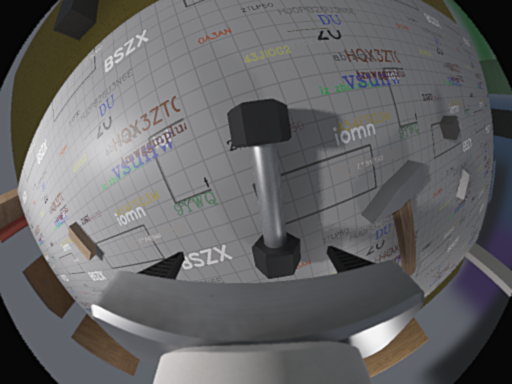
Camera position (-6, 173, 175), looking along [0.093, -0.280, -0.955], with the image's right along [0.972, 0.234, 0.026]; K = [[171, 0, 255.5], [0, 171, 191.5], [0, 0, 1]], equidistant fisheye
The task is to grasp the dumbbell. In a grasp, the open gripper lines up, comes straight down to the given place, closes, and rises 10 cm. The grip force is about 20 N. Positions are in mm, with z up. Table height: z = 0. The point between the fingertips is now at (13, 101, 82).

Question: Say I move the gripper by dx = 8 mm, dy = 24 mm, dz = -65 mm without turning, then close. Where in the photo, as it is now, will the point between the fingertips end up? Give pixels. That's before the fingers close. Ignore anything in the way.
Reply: (267, 195)

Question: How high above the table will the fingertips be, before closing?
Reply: 17 mm

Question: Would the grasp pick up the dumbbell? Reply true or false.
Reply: true
